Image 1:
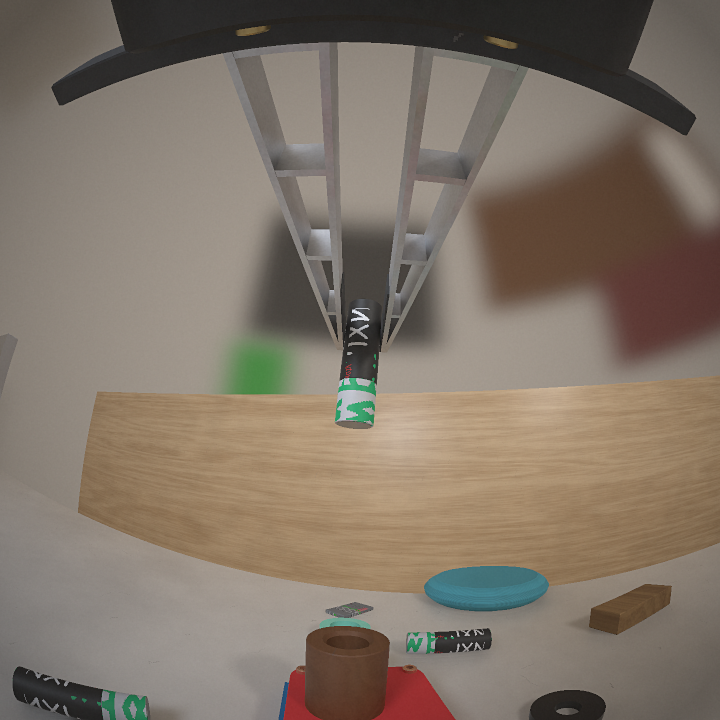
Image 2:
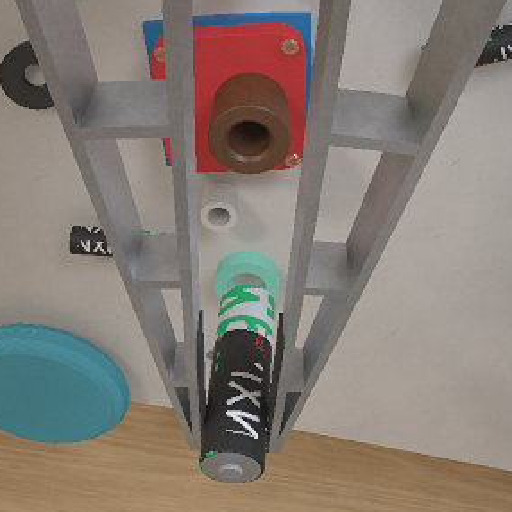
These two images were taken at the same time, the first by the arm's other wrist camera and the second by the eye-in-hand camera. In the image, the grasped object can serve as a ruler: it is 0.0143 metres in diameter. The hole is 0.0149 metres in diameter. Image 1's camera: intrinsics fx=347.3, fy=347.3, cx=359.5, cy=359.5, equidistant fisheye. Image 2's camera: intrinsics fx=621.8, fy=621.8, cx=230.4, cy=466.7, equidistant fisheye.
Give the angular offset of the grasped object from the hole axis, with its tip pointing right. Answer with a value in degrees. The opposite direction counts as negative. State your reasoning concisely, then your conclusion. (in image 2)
Tip at (247, 303)
50 mm back along its center line: (231, 468)
If it were straight, that would be at (241, 469)
The difference has a component of 10.0 px left
At about 4.67 px/mm, that's 10.0 / 4.67 = 2.1 mm
Its tail end leans asin(2.1 / 50) = 2° that way, so its tip points right
Final answer: +2

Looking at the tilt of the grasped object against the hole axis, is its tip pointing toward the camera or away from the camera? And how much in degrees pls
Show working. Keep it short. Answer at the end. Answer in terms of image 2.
If it were straight, the grasped object would be seen about 45° from end-on
It's seen about 45° from end-on
Its tail end leans 45 - 45 = 0°
Final answer: 0°
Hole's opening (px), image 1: (348, 639)
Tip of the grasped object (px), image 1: (353, 425)
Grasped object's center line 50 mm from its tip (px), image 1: (365, 307)
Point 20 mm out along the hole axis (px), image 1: (350, 589)
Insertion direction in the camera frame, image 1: [-0.05, 0.92, -0.38]
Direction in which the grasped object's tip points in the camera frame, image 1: [-0.09, 0.92, -0.38]
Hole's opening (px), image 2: (248, 141)
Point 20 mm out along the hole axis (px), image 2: (247, 171)
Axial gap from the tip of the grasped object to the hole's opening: 79.4 mm
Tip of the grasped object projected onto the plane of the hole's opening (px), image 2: (253, 148)
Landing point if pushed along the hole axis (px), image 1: (343, 636)

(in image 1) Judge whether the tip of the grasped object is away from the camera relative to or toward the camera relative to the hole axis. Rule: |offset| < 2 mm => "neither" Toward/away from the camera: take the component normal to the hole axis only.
Away

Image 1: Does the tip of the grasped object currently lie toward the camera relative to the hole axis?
No
